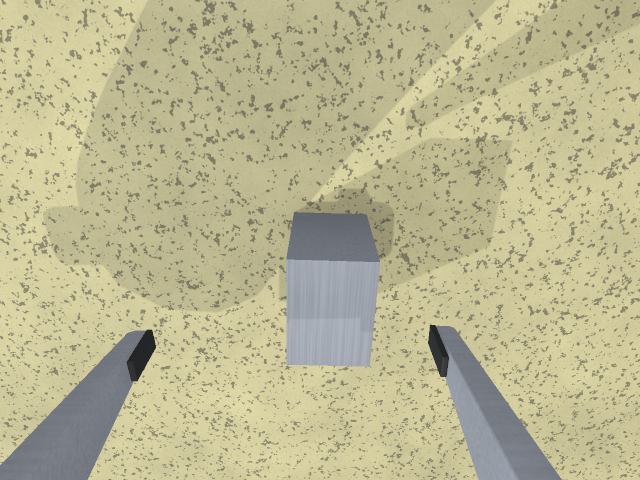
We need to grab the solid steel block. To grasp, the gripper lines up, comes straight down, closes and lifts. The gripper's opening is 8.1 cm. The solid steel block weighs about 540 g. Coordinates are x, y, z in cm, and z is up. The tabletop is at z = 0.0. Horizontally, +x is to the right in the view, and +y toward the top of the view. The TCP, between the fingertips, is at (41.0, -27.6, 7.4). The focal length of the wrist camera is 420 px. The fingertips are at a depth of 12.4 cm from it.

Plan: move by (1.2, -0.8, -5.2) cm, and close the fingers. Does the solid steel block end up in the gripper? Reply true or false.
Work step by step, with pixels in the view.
Open fingertips: (231, 275) and (426, 272)
Their height above the table: 2.1 cm
Way in: clear.
The fingers overlap it by 2.5 cm from their tips.
Width at the pads: 3.2 cm
Once gripped, the pads press on it head-on.
Weight: about 540 g
Center of mass: (329, 284), 0.4 cm horizontally from the middle of where it's gripped
The pads can hold that.
Answer: true
